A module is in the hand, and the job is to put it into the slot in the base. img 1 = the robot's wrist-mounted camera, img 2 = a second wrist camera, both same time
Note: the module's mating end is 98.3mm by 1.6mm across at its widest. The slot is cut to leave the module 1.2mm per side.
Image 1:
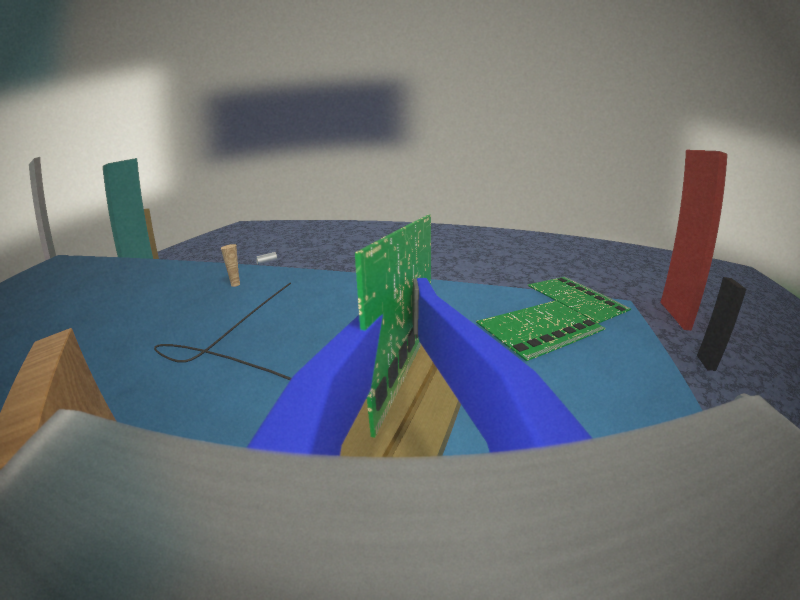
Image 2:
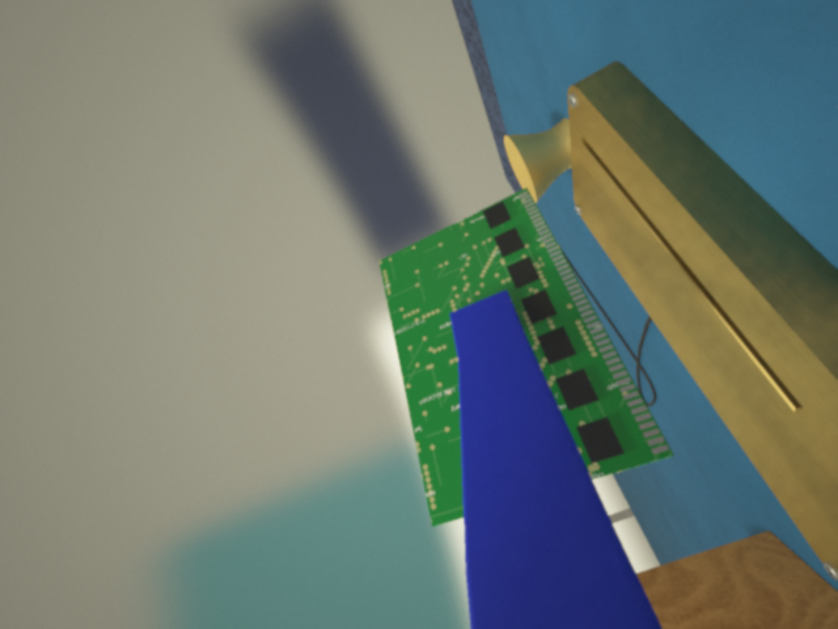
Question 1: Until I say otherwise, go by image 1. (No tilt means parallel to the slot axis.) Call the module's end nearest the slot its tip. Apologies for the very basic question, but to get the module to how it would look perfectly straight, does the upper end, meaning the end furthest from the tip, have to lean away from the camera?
No
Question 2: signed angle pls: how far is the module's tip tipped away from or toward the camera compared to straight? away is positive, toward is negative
-4°
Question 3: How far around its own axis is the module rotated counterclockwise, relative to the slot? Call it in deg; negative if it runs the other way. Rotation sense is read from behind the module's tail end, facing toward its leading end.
5
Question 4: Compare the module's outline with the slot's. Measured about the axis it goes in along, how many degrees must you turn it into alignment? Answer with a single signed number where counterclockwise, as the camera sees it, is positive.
-5 degrees
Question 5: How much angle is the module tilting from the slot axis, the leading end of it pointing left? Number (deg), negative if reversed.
-1
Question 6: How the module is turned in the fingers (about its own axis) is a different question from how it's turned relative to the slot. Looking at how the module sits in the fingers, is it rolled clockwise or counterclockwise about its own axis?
clockwise
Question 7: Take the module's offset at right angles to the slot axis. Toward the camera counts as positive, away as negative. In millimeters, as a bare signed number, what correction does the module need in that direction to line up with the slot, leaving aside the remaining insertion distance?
-1.0
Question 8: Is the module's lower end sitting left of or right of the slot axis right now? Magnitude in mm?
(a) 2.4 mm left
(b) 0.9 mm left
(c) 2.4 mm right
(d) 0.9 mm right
a
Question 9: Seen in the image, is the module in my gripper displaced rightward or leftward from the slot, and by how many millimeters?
Leftward, 2.4 mm
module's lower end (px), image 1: (408, 367)
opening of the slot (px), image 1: (413, 406)
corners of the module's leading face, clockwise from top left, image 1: (427, 325), (430, 326), (377, 433), (373, 432)
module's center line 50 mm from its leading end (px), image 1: (406, 261)
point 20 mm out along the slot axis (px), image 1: (413, 375)
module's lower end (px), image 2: (584, 292)
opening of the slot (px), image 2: (666, 245)
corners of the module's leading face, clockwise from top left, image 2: (529, 191), (668, 444), (667, 445), (530, 194)
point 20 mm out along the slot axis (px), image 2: (600, 276)
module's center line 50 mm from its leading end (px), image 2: (438, 352)
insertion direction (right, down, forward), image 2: [0.88, -0.44, -0.18]
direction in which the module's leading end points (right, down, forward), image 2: [0.89, -0.40, -0.24]
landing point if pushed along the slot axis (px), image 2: (668, 253)
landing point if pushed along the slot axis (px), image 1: (408, 407)
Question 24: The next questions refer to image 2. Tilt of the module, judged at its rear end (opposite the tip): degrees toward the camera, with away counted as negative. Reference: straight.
-3°
